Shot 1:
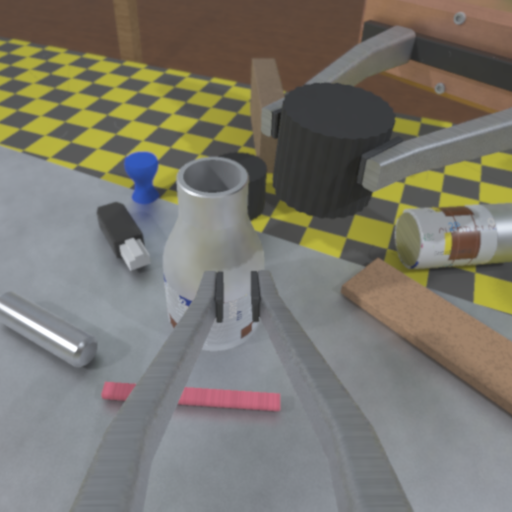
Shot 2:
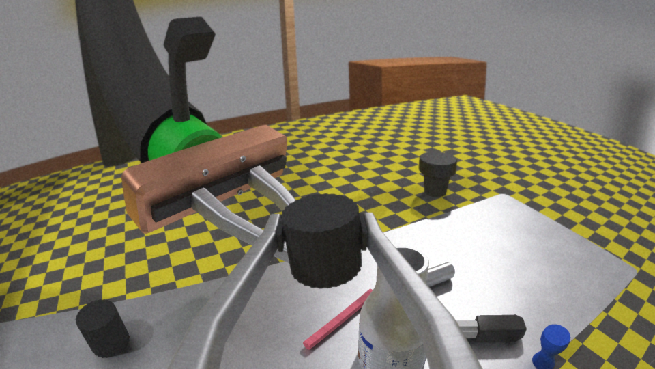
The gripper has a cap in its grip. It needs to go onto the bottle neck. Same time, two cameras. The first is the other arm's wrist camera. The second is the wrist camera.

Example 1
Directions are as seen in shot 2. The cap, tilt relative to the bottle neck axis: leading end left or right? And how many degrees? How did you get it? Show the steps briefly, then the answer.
Leading end at (326, 265)
30 mm back along its center line: (319, 211)
If it were straight, that would be at (323, 210)
The difference has a component of 4.1 px left
At about 2.26 px/mm, that's 4.1 / 2.26 = 1.8 mm
Its top leans asin(1.8 / 30) = 3° that way, so its leading end points right
=> Right, 3°
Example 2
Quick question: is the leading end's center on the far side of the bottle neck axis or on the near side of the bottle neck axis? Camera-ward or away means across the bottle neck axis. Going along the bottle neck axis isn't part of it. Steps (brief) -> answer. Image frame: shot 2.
Shot 2: leading end at (326, 265), bottle neck at (403, 259)
Shot 1: leading end at (321, 185), bottle neck at (212, 175)
Let g be the gap along the axis, d the offset away from shot 2's camera, and s the offset to the right in shot 2
s ≈ -39.3 mm
In shot 2 it looks -6.2 mm out along the axis: 0.81 g + 0.59 d + 0.07 s = -6.2
In shot 1 it looks -3.9 mm out along the axis: 0.83 g - 0.28 d + 0.48 s = -3.9
Solving: g = 11.0 mm, d = -20.9 mm
=> Near side
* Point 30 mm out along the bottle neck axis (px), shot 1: (211, 105)
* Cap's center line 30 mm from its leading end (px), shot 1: (338, 108)
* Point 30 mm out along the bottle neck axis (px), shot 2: (407, 211)
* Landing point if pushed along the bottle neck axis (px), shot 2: (327, 282)
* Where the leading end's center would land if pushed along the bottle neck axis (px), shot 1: (317, 210)
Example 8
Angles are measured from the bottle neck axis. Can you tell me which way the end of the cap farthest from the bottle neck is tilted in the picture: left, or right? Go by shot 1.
Right
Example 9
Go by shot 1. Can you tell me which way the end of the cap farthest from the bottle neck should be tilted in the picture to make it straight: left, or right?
Left
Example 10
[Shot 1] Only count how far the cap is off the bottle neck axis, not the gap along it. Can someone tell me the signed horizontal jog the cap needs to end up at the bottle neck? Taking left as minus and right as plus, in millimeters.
-40.4 mm
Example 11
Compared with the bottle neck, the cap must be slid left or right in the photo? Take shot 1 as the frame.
Left
